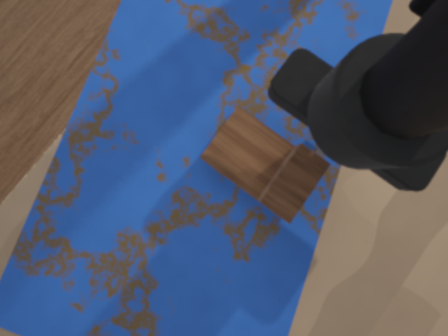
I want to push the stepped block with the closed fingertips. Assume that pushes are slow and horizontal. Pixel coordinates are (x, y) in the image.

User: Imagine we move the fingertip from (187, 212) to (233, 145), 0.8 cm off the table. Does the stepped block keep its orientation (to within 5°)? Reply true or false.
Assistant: false
